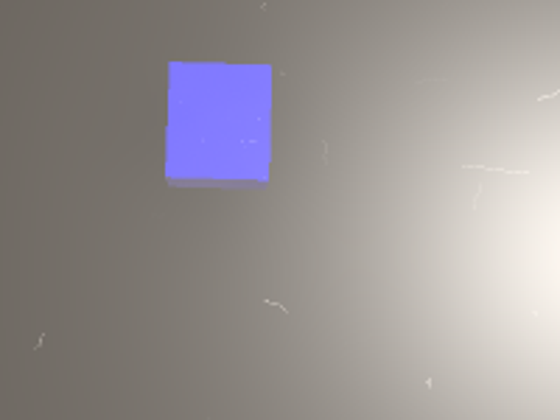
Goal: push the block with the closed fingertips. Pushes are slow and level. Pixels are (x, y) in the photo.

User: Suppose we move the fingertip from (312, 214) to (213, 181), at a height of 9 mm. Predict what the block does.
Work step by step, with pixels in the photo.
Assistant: In the photo, it goes mostly left.
The center of mass is at (219, 127).
The push's line passes below the center of mass.
Pushing left, below the center of mass, turns it clockwise.
Answer: It slides, and turns clockwise by about 30° (seen from above).
